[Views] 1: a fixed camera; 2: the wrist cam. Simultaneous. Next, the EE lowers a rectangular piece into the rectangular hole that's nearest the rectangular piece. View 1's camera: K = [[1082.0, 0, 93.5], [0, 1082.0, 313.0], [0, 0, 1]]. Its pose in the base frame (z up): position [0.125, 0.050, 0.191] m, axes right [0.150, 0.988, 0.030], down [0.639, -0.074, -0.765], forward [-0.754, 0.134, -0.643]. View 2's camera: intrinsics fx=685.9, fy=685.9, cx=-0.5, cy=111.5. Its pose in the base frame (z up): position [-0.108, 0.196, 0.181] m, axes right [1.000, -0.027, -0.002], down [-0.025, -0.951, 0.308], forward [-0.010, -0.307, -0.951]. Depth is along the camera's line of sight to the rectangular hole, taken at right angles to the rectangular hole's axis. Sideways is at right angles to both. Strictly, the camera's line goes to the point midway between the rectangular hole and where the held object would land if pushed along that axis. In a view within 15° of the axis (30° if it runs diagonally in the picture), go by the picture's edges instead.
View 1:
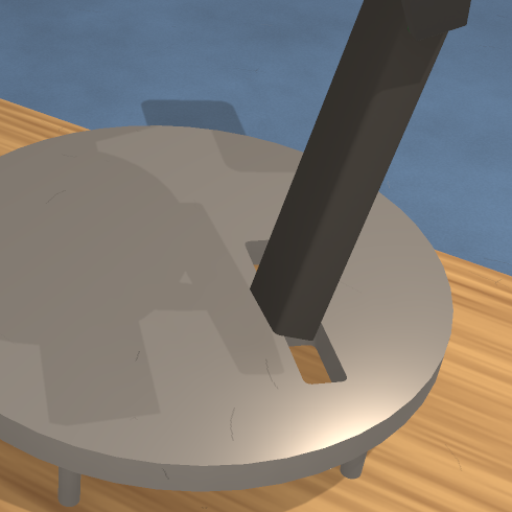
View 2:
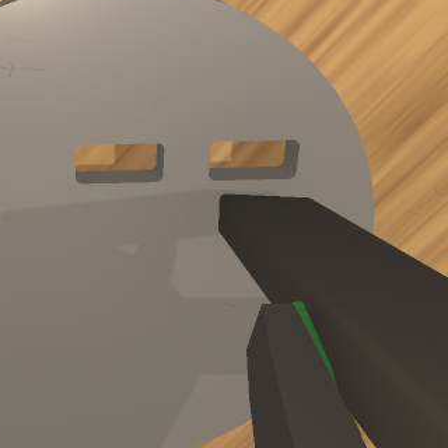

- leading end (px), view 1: [280, 313]
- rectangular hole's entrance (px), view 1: [312, 351]
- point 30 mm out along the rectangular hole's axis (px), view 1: [335, 245]
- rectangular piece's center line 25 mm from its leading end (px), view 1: [322, 212]
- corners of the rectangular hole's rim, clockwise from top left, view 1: [278, 322], [319, 319], [349, 381], [305, 384]
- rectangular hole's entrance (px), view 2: [253, 160]
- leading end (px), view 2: [265, 216]
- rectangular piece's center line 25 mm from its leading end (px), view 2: [294, 241]
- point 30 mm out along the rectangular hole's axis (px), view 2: [306, 216]
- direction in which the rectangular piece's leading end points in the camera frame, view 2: [0.16, -0.04, 0.99]
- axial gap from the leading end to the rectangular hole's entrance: 11.7 mm
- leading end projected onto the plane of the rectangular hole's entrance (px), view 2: [248, 195]
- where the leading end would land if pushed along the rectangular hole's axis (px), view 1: [273, 352]
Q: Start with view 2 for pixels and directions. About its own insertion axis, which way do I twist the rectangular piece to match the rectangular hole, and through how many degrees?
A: Counterclockwise, through 2 degrees.
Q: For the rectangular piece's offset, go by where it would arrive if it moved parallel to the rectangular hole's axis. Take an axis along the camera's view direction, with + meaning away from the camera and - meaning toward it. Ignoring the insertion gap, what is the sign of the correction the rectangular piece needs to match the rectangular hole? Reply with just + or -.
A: -
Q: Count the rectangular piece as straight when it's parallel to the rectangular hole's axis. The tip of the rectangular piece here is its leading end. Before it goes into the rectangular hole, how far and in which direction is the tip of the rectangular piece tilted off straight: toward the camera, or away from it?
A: 18° away from the camera
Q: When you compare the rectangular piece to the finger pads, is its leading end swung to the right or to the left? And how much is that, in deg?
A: 9° right
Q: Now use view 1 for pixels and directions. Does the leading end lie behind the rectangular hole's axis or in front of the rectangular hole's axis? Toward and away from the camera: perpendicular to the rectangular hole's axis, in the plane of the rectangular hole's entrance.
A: in front
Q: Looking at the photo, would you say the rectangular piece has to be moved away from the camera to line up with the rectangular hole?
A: Yes
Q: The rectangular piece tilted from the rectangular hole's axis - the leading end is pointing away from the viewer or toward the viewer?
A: toward
